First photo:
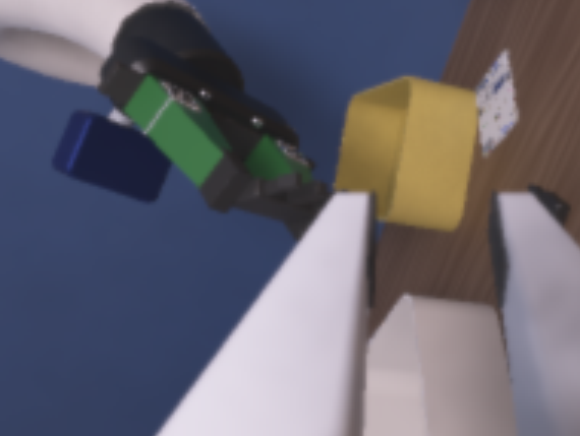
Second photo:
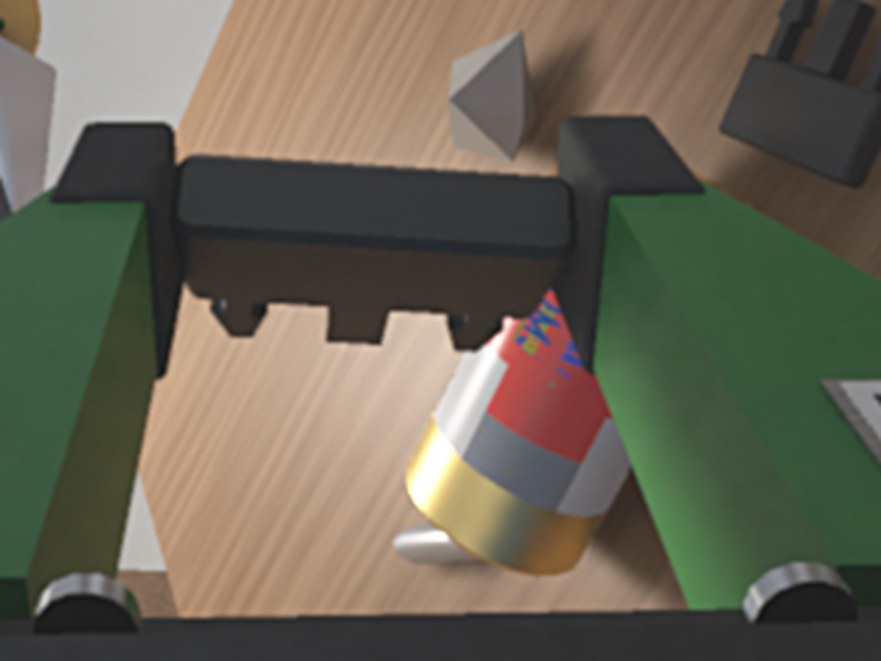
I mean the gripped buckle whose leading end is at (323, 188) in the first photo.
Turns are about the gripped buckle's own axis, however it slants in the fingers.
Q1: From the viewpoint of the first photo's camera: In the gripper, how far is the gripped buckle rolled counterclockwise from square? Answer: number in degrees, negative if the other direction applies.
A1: 4.2
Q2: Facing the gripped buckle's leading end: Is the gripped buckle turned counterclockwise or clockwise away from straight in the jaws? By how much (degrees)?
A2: Counterclockwise, 4.2 degrees
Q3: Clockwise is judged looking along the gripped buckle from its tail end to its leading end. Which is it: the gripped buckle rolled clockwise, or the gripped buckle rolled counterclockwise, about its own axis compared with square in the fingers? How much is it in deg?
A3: Clockwise, 4.2 degrees
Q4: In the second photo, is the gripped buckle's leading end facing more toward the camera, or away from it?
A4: Away
